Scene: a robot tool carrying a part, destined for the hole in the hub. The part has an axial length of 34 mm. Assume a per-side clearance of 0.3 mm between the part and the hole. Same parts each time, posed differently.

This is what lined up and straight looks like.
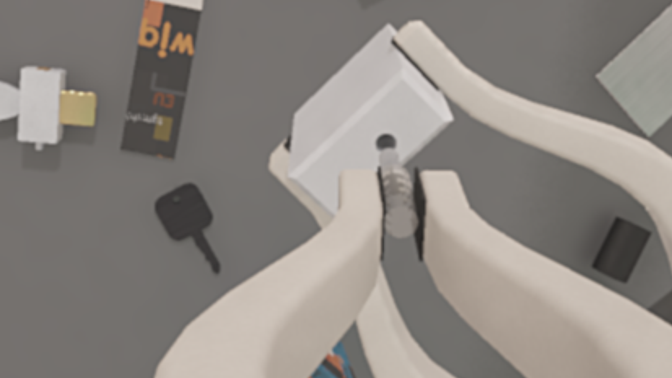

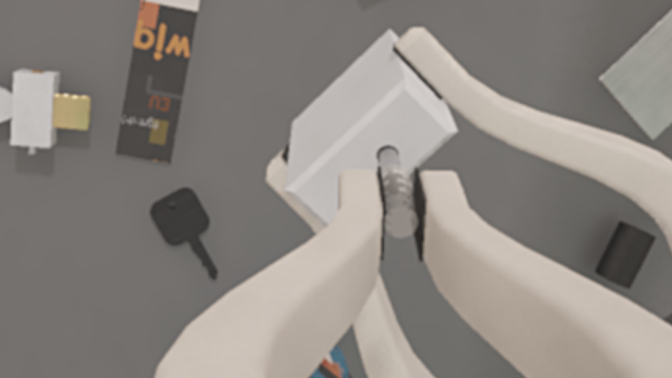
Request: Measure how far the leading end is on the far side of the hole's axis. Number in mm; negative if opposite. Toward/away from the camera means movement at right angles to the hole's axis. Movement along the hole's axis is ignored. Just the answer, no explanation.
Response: 0.0

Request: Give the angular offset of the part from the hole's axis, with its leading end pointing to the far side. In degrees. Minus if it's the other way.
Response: 0

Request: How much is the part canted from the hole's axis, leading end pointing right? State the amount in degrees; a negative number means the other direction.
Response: 0

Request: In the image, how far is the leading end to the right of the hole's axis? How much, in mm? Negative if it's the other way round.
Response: 0.2
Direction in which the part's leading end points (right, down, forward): [0.02, -0.36, 0.93]

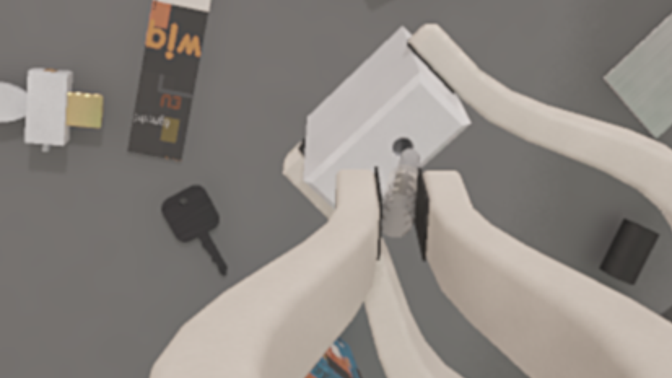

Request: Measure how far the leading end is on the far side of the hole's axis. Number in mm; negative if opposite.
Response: -0.2

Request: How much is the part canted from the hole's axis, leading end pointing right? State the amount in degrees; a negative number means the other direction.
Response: 9

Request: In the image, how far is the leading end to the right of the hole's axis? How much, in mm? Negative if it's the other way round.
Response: 1.1
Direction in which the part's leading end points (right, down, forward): [0.19, -0.35, 0.92]

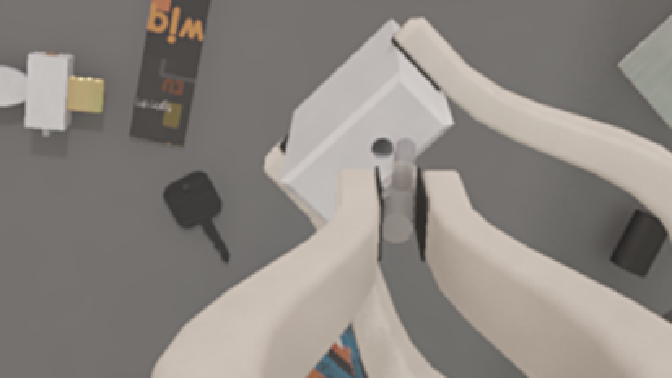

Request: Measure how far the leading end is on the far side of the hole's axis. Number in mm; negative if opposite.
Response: 0.0

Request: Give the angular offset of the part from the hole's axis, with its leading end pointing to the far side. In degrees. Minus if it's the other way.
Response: -4

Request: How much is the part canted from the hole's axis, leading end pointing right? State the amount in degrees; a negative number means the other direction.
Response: 6

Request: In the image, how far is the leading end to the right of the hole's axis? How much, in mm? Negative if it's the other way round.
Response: 5.0
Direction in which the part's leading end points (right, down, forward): [0.15, -0.46, 0.88]

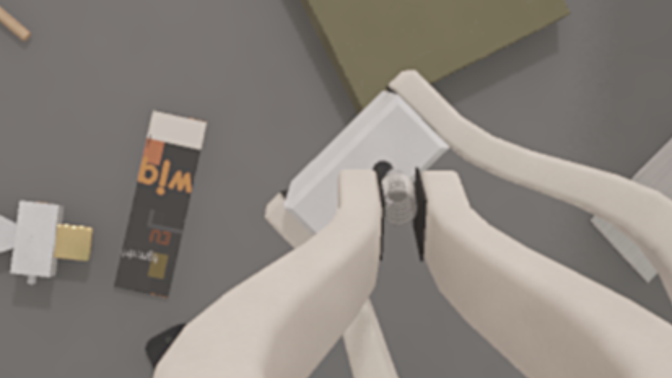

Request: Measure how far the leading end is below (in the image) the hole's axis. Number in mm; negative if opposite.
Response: 0.8

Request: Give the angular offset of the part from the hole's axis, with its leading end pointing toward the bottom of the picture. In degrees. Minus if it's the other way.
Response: -3

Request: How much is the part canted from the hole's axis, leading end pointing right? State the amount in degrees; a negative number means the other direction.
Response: 3

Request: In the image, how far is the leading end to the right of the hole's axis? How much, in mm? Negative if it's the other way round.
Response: 2.3
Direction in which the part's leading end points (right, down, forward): [0.08, -0.16, 0.98]

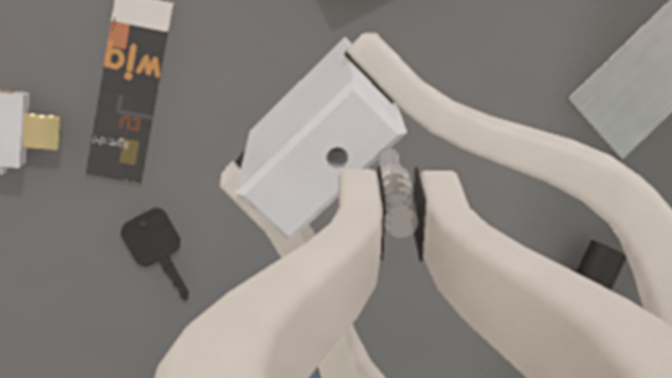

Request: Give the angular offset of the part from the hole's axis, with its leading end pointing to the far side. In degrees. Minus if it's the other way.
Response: -2

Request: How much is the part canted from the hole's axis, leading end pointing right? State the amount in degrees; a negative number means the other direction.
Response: 1

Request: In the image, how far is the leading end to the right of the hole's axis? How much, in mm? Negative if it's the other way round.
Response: 11.0
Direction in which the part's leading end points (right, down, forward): [0.02, -0.36, 0.93]

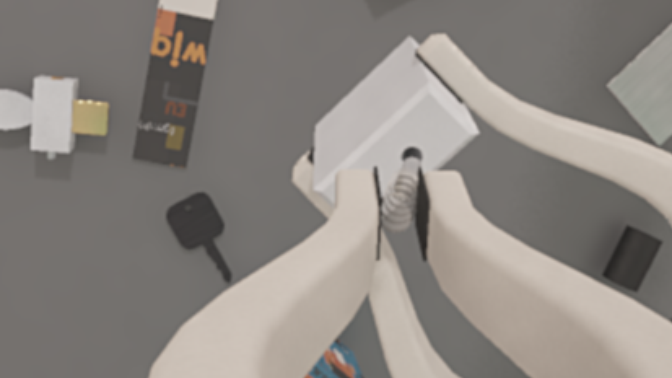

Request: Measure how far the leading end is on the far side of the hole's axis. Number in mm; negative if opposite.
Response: -1.1

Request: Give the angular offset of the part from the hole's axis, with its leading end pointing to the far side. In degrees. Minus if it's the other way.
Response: 7

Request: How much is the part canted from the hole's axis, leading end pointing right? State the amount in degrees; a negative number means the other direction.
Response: 9

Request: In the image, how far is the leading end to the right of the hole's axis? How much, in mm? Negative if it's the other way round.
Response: -0.5
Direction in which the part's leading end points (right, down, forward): [0.21, -0.27, 0.94]

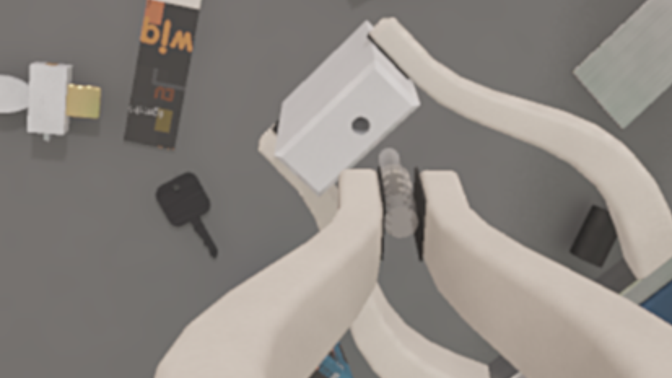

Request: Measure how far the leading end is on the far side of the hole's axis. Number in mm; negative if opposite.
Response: -3.8

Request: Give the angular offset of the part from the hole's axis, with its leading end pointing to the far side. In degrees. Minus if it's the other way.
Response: 0

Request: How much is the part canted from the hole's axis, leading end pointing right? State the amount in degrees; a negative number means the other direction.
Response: 0

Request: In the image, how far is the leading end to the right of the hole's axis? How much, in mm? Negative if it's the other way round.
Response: 5.3
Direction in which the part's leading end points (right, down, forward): [0.02, -0.36, 0.93]
